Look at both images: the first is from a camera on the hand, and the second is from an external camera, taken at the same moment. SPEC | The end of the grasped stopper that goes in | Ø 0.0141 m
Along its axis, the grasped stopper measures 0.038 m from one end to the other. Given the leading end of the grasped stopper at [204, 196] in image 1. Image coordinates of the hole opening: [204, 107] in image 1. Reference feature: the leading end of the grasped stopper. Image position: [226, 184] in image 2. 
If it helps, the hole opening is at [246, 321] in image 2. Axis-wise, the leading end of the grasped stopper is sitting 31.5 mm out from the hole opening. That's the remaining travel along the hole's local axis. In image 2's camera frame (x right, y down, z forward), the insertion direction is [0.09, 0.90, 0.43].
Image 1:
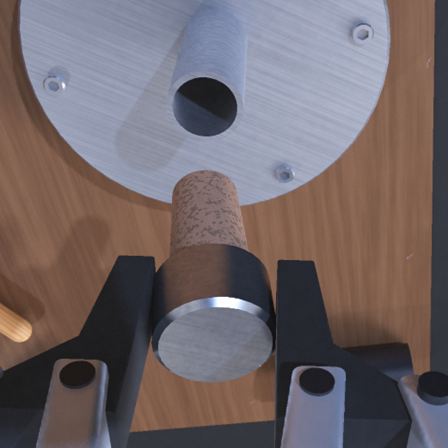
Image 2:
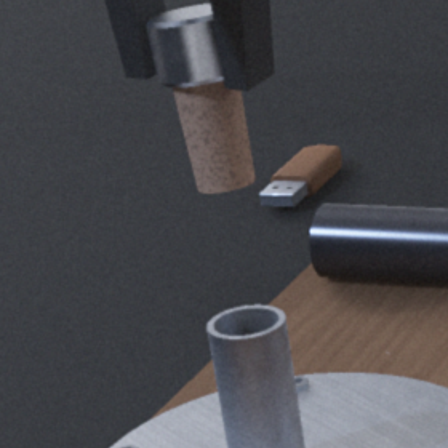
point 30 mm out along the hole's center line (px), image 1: [194, 177]
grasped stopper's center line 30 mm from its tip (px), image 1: [213, 307]
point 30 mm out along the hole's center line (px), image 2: [226, 197]
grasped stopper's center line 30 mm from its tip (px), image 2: [198, 50]
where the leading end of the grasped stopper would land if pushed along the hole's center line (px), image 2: [247, 314]
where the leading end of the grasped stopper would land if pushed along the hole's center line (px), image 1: [214, 121]
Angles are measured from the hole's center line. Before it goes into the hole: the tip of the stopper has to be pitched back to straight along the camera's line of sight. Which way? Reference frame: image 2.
Away from the lens
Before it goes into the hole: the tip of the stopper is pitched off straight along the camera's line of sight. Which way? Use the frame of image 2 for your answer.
Toward the lens
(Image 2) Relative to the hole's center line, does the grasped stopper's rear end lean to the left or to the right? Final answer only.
left
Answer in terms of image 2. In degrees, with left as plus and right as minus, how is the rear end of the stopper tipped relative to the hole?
+2.6°
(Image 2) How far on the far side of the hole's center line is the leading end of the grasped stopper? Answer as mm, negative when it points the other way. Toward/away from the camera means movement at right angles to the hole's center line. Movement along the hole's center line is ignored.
3.9
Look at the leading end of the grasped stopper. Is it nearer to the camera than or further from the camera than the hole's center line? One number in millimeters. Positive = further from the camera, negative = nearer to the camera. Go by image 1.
3.1
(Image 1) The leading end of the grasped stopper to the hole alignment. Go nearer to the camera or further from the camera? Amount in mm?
nearer, 3.1 mm
